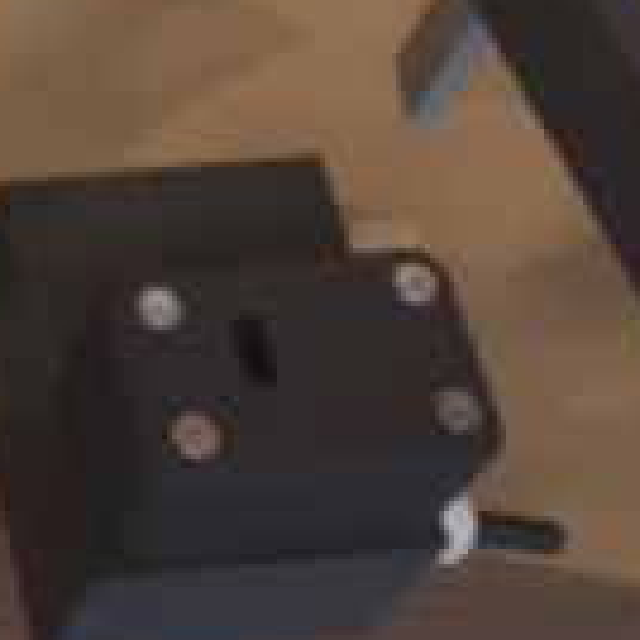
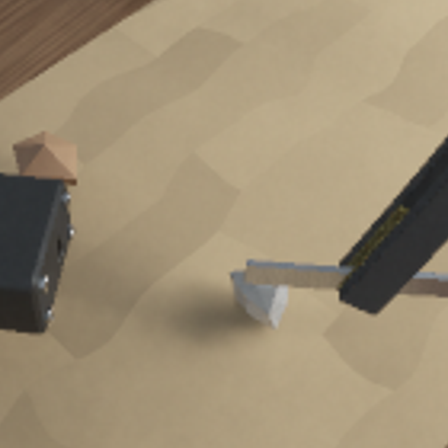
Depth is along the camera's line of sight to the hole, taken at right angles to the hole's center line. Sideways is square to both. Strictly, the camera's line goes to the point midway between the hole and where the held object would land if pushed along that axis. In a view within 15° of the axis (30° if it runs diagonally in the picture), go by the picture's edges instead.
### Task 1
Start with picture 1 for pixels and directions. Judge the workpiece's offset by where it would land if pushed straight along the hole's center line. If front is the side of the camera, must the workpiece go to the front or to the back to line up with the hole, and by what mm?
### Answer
To the front, 1.6 mm.

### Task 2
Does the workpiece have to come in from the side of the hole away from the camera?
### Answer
Yes

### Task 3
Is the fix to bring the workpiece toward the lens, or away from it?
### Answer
Toward the lens, 1.6 mm.

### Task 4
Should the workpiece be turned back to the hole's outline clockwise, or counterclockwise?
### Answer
counterclockwise

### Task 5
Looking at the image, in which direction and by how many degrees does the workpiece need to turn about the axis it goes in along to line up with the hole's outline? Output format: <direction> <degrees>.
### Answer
counterclockwise 9

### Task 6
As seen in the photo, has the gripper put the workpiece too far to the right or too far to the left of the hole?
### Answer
It has put it too far to the left.
